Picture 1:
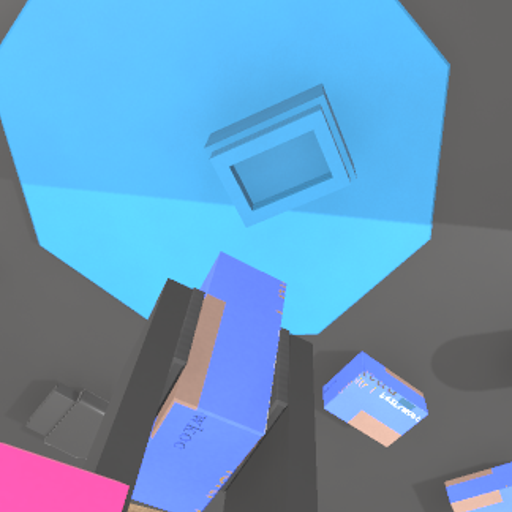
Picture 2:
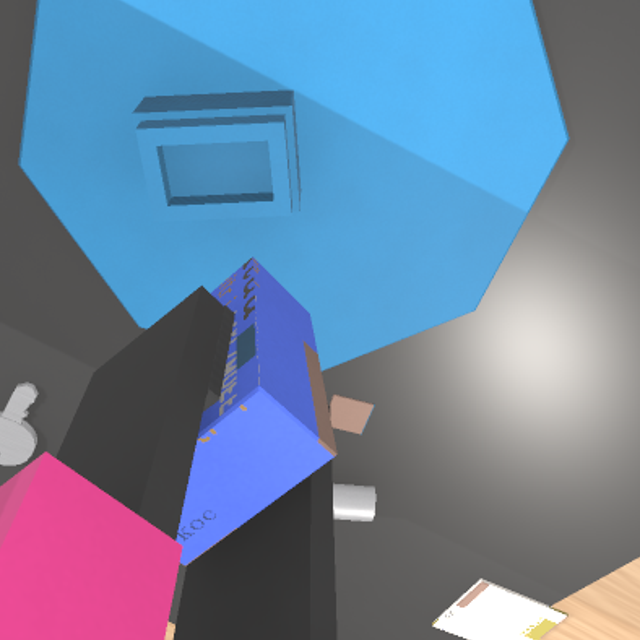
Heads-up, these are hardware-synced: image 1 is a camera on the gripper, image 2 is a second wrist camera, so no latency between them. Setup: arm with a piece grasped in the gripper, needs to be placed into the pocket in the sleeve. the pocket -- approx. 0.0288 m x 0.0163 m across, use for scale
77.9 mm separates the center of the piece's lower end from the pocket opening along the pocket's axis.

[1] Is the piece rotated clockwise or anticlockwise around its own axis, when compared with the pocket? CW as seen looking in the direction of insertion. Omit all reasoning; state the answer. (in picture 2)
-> anticlockwise

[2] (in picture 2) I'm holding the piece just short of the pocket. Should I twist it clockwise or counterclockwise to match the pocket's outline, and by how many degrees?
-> Clockwise, 37 degrees.

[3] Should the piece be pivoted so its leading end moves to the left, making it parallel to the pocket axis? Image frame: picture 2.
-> no

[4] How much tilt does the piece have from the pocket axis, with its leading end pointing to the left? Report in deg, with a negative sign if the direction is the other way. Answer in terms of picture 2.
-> 4

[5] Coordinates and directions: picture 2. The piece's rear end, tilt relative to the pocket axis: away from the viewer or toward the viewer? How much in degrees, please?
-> toward, 5°

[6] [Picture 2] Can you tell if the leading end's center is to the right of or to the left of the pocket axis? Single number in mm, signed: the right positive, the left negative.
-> 9.8

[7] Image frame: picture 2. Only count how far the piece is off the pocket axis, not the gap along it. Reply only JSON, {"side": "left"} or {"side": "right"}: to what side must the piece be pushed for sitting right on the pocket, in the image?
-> {"side": "left"}
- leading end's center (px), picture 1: [226, 312]
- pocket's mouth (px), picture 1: [281, 172]
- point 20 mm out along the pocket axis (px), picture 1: [279, 195]
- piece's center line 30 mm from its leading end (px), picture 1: [197, 420]
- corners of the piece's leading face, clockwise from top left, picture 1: [221, 250], [286, 282], [230, 366], [170, 340]
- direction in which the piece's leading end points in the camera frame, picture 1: [0.03, -0.64, 0.77]
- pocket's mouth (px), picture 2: [216, 174]
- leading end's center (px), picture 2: [224, 333]
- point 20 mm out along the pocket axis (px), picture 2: [206, 203]
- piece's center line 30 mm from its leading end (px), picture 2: [220, 438]
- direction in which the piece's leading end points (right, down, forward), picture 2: [-0.13, -0.51, 0.85]
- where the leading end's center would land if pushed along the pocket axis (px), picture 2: [255, 176]
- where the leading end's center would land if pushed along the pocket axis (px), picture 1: [251, 181]

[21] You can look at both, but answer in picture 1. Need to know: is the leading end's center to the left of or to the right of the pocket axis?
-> left

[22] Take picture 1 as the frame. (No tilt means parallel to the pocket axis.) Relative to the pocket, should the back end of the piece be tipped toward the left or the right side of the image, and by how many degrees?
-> Toward the right side, 3 degrees

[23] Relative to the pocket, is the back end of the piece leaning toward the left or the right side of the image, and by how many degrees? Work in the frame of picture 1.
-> Toward the left side, 3 degrees
